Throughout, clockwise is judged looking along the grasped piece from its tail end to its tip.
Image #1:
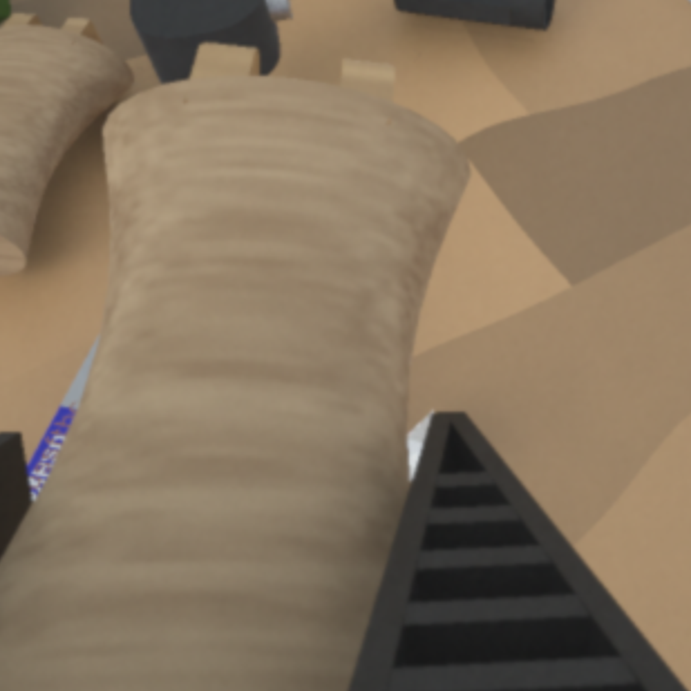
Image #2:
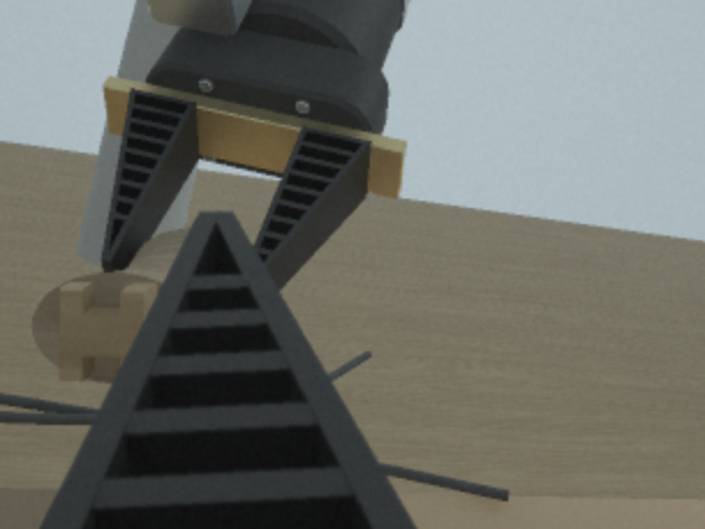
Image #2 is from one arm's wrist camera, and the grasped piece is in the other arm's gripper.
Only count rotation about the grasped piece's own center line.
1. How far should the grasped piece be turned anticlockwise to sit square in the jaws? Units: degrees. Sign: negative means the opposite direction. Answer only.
12
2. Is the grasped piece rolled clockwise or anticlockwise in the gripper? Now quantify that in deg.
Clockwise, 12 degrees
